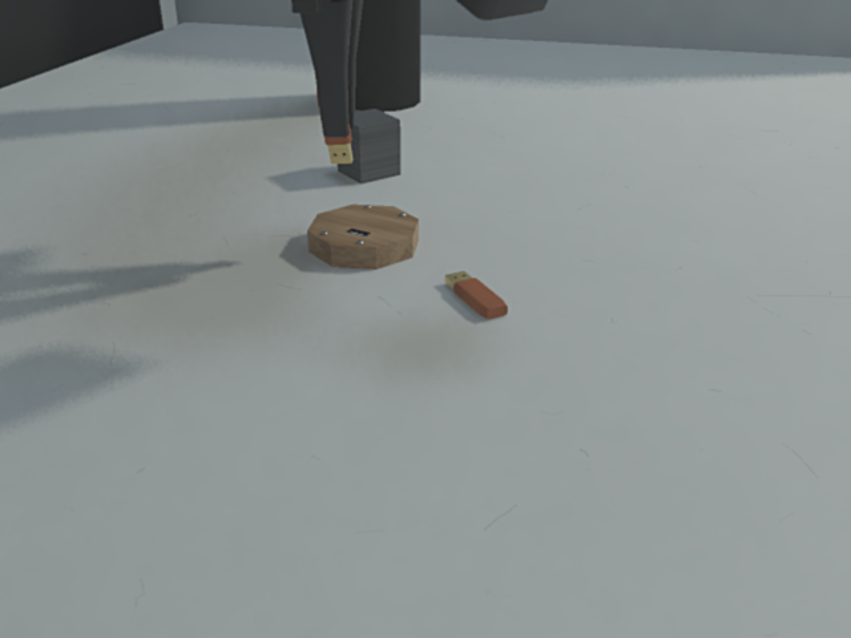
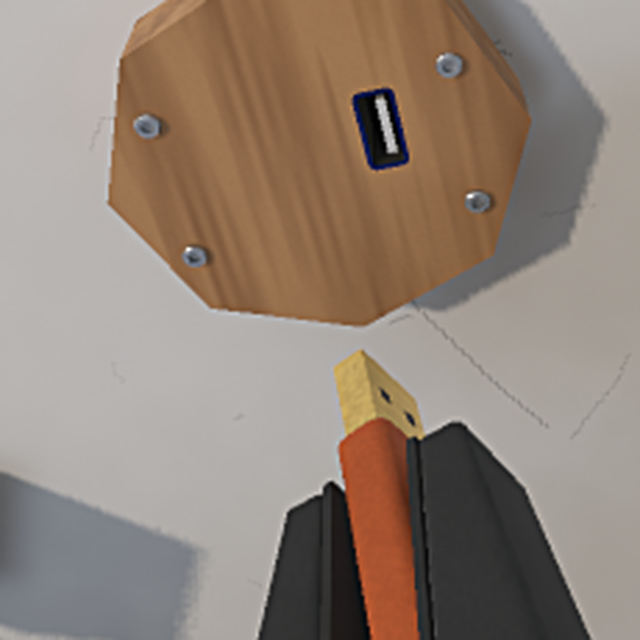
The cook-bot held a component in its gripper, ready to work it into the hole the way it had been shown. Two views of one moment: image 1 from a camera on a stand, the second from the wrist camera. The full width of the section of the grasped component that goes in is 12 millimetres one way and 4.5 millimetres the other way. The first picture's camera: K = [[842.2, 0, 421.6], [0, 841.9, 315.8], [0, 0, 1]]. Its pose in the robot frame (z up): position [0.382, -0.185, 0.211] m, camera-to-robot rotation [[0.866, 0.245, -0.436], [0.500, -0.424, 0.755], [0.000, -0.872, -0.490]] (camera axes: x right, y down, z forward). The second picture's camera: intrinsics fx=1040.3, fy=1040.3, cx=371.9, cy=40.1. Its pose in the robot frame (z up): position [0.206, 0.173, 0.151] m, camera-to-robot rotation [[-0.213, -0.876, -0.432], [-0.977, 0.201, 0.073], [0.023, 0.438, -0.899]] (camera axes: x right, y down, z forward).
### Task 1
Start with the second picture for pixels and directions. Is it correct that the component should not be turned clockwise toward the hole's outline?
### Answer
No

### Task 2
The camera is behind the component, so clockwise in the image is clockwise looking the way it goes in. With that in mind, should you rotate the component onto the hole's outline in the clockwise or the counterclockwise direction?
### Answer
Rotate it in the clockwise direction.

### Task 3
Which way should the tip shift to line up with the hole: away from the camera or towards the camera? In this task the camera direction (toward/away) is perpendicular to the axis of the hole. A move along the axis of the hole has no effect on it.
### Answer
towards

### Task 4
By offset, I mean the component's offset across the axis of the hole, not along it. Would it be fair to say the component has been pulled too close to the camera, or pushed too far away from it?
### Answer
pushed

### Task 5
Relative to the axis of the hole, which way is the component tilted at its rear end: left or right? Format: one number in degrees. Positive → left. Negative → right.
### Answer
-8

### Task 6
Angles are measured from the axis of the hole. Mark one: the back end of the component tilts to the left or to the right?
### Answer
right

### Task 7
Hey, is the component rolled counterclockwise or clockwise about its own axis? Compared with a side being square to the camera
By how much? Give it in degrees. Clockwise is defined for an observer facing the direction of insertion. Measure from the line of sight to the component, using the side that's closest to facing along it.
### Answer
26° counterclockwise

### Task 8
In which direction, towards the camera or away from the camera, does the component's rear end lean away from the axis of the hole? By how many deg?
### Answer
1° away

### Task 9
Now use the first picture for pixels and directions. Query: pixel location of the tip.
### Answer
(342, 162)

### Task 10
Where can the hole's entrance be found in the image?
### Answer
(358, 232)

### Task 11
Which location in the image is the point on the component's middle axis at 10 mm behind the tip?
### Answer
(339, 145)

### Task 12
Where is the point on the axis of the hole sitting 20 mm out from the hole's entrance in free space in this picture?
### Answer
(357, 200)

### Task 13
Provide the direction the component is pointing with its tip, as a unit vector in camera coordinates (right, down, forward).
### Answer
[0.10, 0.81, 0.58]

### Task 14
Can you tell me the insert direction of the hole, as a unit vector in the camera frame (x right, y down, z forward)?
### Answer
[0.00, 0.87, 0.49]

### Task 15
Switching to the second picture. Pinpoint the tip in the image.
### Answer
(374, 382)

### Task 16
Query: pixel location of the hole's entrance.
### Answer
(381, 129)

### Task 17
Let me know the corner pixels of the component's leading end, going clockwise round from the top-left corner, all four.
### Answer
(331, 366), (360, 346), (416, 398), (387, 417)

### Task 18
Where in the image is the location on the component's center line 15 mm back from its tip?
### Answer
(397, 480)

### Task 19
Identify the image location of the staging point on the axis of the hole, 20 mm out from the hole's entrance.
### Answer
(385, 205)

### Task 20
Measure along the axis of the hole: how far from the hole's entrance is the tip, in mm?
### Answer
38.9 mm

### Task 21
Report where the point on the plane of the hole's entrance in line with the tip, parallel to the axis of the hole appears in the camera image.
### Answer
(368, 202)

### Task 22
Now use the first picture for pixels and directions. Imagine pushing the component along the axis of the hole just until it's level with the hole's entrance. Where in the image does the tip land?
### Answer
(345, 225)

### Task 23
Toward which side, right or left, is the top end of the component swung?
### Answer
left
